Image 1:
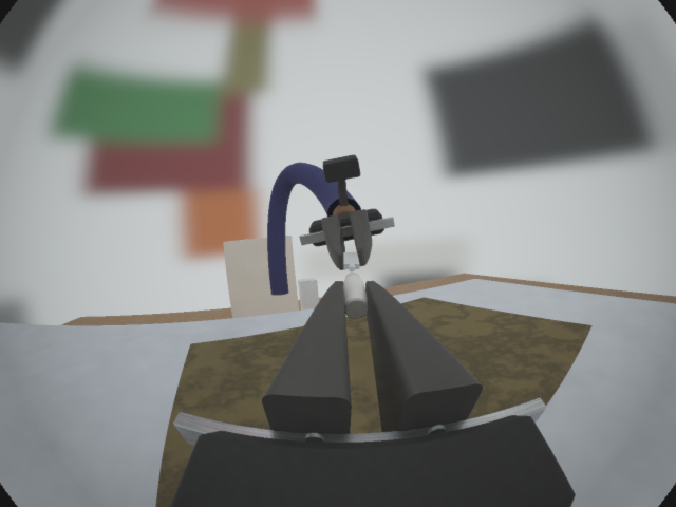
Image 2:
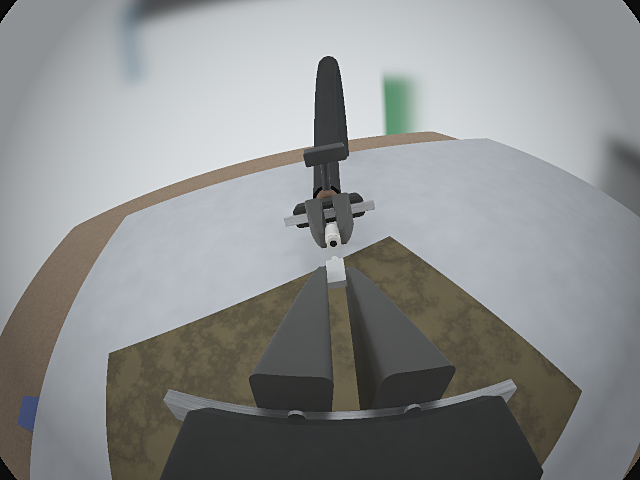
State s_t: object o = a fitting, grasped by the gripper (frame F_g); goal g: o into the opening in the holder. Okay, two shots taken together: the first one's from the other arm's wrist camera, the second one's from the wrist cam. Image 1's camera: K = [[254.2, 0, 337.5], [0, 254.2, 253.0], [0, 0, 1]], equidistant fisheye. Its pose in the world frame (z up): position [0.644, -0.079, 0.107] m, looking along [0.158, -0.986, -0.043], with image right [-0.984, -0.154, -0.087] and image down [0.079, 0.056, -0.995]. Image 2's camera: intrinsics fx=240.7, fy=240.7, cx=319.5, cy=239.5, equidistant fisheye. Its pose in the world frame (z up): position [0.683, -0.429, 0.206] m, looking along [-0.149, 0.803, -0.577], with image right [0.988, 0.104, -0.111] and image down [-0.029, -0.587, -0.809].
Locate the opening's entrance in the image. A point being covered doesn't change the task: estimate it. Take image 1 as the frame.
(352,279)

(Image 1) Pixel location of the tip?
(352,269)

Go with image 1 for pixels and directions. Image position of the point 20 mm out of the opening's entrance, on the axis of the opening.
(351,268)

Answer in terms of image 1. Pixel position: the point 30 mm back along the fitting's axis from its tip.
(350,257)

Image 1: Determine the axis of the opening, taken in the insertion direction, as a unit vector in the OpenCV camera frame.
[0.00, 0.32, -0.95]

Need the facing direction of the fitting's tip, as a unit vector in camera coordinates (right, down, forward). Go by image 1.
[-0.01, 0.30, -0.96]

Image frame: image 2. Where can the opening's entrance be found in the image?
(333,243)

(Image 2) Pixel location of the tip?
(334,258)

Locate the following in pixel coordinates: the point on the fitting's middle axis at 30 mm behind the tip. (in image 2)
(336,277)

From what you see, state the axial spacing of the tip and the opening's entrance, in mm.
26.1 mm

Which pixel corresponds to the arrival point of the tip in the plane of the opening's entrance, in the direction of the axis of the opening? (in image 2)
(333,246)

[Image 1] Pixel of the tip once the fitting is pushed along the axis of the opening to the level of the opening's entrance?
(353,283)

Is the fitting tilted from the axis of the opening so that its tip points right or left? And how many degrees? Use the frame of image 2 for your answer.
right, 0.7 deg

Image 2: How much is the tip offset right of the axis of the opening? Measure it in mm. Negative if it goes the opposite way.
-0.6

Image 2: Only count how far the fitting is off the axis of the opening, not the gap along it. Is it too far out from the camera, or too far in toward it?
Too far out from the camera, 2.9 mm.
